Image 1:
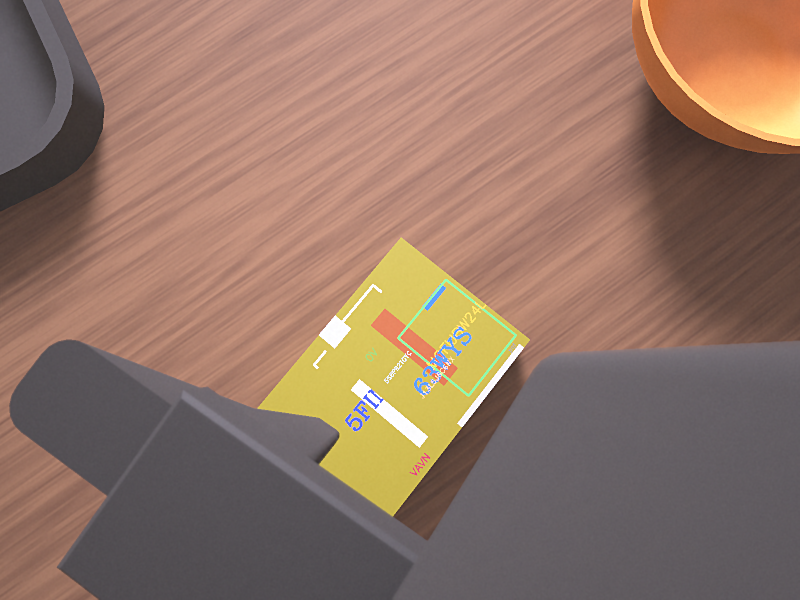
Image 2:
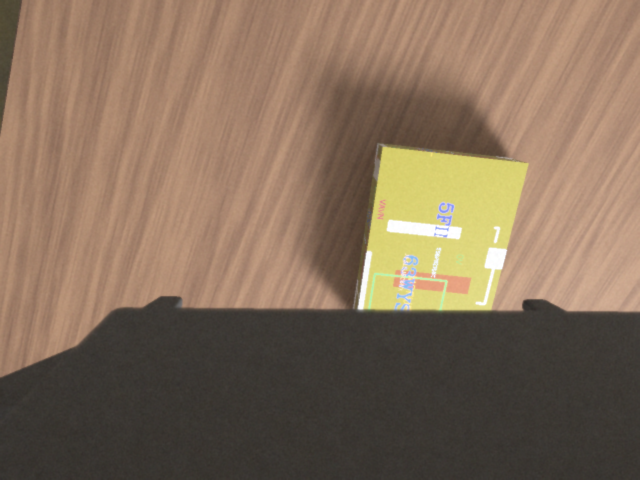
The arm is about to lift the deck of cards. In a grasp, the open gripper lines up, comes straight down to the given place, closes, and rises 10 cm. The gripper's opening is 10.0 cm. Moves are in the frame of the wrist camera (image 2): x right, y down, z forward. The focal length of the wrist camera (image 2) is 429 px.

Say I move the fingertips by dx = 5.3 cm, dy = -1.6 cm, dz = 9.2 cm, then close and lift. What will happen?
It's held firmly, and lifts cleanly.

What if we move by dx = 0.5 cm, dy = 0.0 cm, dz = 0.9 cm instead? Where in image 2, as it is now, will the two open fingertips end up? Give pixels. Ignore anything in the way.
(208, 297) and (525, 299)

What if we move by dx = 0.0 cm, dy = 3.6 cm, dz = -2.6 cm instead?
(146, 471) and (574, 474)
